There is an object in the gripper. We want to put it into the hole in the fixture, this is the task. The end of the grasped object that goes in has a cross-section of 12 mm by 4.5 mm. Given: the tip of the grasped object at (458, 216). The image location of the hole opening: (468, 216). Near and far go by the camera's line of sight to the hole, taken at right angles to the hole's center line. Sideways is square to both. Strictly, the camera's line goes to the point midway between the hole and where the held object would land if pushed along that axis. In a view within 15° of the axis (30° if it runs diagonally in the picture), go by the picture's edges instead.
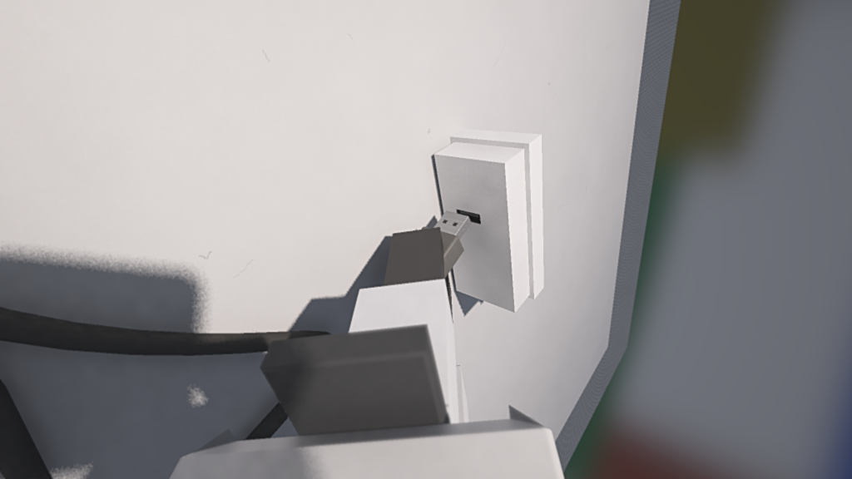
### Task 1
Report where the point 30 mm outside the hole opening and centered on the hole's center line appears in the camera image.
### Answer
(424, 252)
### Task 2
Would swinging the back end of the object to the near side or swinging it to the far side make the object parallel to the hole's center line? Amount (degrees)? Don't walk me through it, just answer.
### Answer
near side, 13.7°
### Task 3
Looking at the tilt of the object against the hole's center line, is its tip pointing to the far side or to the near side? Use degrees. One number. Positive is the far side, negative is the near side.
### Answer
-13.7
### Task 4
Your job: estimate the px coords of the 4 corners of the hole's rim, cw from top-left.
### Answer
(456, 208), (479, 214), (481, 224), (457, 218)
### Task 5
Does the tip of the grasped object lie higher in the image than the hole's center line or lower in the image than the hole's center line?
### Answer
higher
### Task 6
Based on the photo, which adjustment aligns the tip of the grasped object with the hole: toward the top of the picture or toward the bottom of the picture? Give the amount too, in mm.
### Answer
down, 3 mm
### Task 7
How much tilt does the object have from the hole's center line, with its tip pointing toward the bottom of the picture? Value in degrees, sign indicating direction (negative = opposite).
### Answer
-13.7
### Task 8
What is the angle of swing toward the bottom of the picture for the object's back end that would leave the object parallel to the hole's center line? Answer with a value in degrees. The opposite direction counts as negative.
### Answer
-13.7
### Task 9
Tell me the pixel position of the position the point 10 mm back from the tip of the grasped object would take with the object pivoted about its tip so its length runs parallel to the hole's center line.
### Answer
(444, 228)
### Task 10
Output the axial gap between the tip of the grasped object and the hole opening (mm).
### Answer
4 mm
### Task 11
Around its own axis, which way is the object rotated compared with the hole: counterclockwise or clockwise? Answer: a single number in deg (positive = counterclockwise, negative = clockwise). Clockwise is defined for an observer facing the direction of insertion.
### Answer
0.0
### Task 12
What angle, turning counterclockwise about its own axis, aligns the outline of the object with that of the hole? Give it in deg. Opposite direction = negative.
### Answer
0.0
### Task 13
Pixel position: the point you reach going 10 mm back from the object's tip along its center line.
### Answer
(446, 234)
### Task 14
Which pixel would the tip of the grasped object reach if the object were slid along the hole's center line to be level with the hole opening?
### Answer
(464, 211)
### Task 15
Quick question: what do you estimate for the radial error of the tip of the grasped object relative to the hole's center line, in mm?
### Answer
3 mm
